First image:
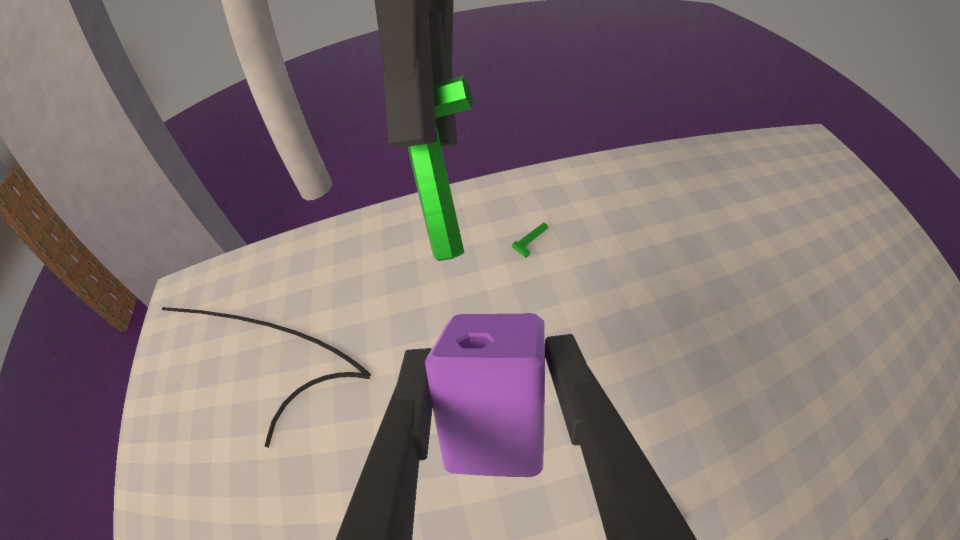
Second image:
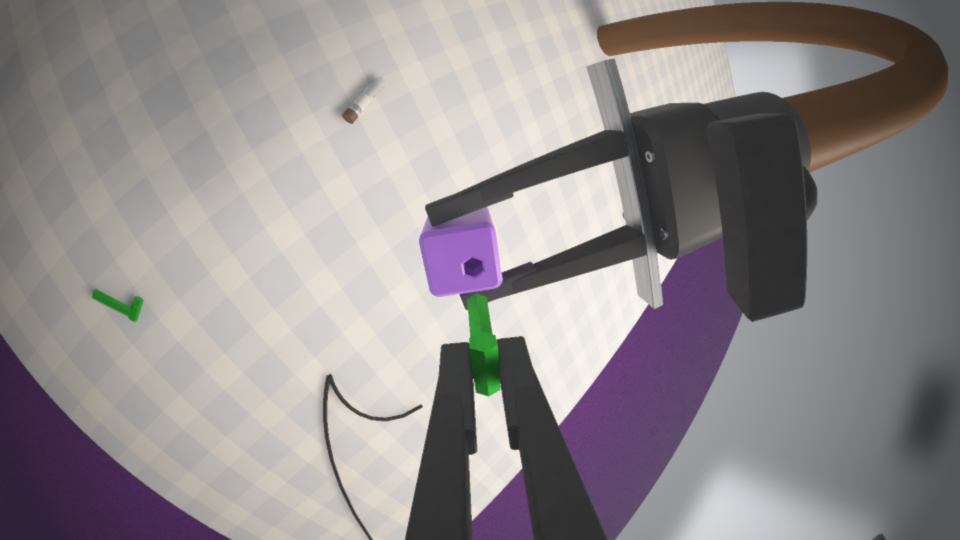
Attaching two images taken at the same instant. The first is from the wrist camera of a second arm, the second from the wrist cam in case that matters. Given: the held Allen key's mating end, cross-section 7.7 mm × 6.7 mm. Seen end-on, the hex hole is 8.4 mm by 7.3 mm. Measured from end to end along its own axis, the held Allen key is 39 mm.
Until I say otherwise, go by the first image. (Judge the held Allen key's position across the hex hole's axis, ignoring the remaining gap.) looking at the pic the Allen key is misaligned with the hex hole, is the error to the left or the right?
to the left

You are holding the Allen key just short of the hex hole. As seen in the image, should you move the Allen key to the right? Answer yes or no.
Yes

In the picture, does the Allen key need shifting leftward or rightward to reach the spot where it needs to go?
It needs shifting rightward.

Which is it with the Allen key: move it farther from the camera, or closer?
Move it closer to the camera, 1 mm.

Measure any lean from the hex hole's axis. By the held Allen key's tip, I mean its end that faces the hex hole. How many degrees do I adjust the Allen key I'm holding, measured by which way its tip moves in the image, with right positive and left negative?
-8°
